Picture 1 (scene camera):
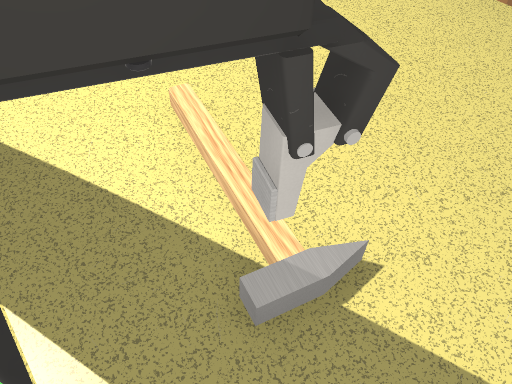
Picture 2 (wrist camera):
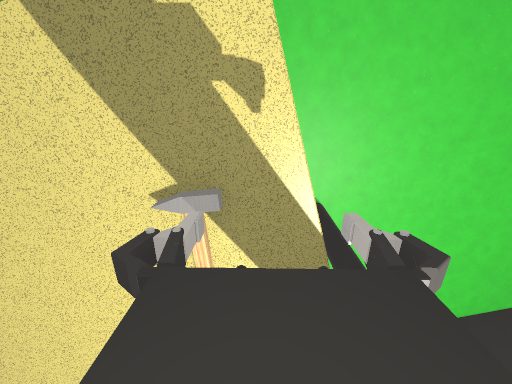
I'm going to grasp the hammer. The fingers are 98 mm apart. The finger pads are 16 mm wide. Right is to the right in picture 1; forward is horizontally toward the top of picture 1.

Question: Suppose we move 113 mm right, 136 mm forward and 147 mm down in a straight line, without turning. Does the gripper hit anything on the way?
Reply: Yes.
